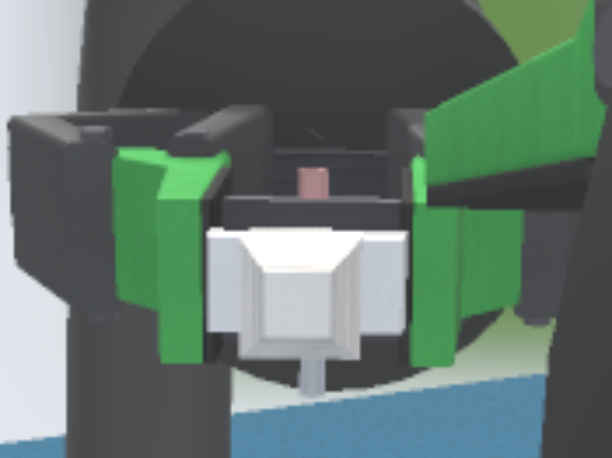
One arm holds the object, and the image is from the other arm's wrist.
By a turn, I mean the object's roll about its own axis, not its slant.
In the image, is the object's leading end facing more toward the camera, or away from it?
toward
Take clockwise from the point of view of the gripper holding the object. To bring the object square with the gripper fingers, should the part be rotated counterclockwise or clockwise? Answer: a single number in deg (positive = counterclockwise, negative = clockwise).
0
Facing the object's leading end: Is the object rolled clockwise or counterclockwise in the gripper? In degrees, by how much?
0°
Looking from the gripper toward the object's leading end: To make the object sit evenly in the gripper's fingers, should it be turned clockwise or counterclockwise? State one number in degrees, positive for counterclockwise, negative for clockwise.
0
